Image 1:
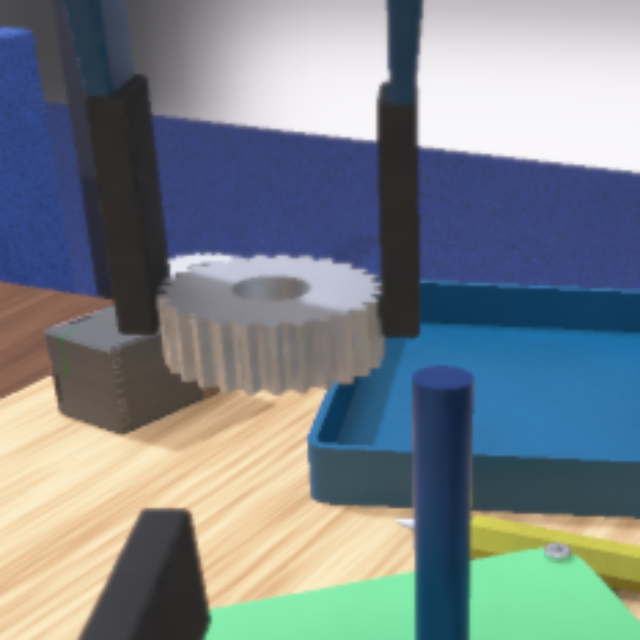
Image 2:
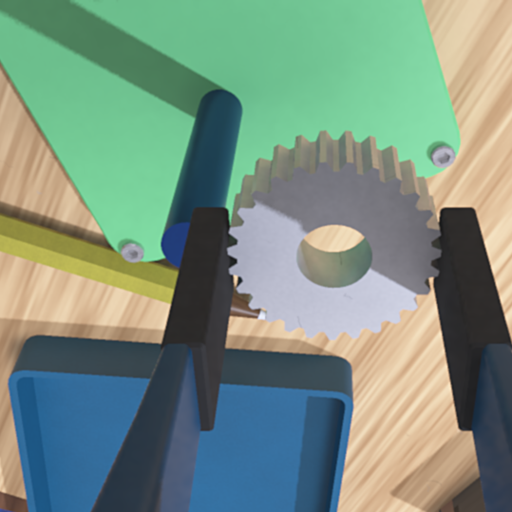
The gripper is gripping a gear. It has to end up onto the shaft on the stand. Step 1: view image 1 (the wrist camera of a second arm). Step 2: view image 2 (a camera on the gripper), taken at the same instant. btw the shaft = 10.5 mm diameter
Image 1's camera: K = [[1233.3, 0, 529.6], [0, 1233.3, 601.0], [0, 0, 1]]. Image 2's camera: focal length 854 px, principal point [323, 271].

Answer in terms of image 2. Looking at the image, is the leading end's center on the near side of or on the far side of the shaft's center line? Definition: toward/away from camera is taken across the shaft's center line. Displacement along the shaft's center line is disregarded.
Near side
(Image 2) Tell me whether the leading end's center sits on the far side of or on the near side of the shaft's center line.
Near side
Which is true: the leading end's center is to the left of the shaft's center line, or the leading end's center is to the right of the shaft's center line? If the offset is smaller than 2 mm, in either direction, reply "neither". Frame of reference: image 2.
Right
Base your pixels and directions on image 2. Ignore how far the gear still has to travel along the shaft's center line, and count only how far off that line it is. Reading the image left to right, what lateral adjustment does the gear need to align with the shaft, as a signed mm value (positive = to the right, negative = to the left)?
-25 mm
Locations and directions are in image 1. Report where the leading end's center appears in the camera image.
[276, 353]
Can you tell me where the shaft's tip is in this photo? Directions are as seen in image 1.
[442, 377]
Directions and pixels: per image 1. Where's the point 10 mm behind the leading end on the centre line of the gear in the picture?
[271, 291]
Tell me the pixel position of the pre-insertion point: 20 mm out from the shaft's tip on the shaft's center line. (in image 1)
[442, 260]
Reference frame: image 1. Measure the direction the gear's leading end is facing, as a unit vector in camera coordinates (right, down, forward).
[-0.04, 0.84, 0.53]
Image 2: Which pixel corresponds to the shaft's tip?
[189, 246]
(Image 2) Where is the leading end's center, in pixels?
[333, 222]
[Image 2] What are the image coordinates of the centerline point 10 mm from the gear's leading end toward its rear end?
[334, 255]
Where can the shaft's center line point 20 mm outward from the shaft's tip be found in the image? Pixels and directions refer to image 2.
[173, 314]
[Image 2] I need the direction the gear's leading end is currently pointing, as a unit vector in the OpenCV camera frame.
[0.00, -0.58, 0.81]
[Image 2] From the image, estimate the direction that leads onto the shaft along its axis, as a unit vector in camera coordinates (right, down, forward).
[0.00, -0.58, 0.81]
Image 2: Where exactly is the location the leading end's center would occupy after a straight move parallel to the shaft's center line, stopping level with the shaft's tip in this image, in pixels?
[333, 198]
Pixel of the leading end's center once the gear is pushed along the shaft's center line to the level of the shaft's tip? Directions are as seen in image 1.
[280, 400]
